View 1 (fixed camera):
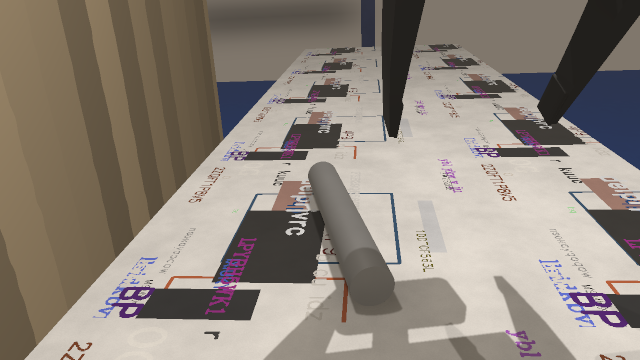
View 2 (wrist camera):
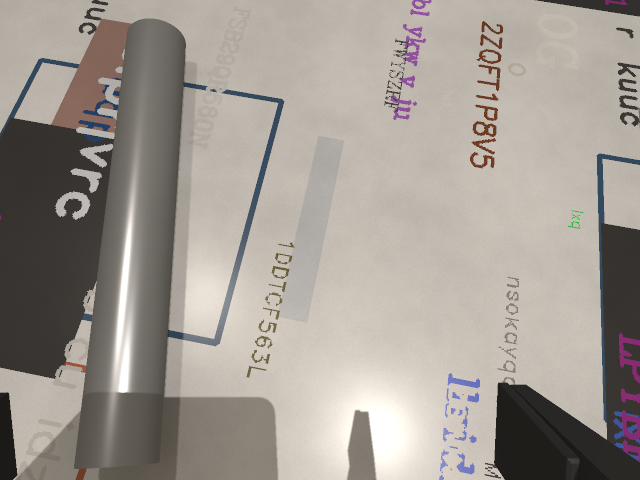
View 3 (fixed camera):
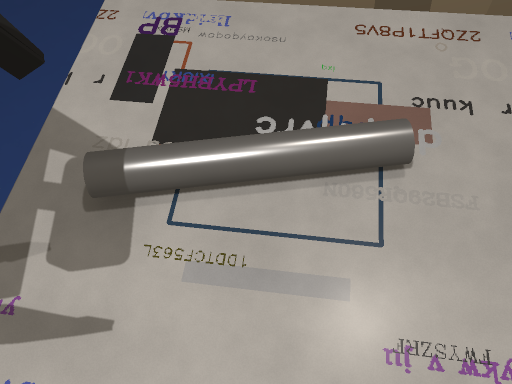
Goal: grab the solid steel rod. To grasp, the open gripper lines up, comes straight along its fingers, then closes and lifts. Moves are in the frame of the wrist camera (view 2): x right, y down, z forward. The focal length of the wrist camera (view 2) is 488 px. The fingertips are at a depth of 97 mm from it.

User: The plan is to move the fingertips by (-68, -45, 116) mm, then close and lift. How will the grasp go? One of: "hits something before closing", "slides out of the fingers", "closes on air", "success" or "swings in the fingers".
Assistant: slides out of the fingers

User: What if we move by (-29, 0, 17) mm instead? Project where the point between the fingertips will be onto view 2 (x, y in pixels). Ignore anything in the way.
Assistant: (143, 399)
